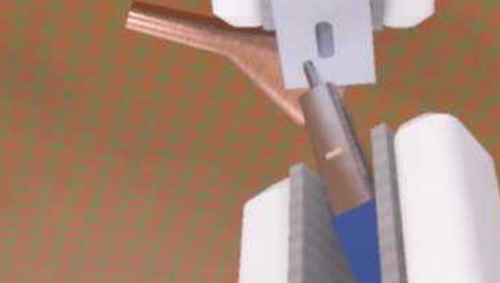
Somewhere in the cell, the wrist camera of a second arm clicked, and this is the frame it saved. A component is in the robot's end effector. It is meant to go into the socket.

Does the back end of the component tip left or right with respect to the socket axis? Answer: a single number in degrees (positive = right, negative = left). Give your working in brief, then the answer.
Tip at x=313, y=72
20 mm back along its center line: x=367, y=227
If it were straight, that would be at x=315, y=233
The difference has a component of 52.8 px right
At about 11.12 px/mm, that's 52.8 / 11.12 = 4.7 mm
Its back end leans asin(4.7 / 20) = 14° that way, so its tip points left
Final answer: 14
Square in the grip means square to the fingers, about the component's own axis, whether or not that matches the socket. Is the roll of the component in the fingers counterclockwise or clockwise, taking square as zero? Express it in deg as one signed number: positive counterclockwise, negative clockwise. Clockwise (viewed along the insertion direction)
-14
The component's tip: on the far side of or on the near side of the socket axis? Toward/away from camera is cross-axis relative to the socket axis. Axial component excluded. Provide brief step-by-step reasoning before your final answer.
Tip at x=313, y=72, socket at x=325, y=41
Gap along the axis ≈ 3.8 mm
Pushed straight in, it lands at x=313, y=47
Its miss has a component of 6.4 px to the far side
Scale that way ≈ 6.57 px/mm
Offset = 6.4 / 6.57 = 1.0 mm
Final answer: far side
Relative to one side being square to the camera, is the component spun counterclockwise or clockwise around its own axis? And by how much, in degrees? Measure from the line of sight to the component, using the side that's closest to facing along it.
9° counterclockwise
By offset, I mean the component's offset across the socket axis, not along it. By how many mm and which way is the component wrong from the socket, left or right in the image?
1.3 mm left
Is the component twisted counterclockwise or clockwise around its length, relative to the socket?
counterclockwise
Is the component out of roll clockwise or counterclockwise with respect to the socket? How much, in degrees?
17° counterclockwise
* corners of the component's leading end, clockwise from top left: x=301, y=63, x=310, y=58, x=324, y=81, x=316, y=85
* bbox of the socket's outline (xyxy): [315, 22, 334, 59]
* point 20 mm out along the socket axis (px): x=328, y=192
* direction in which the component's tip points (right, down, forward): [-0.25, -0.64, 0.73]
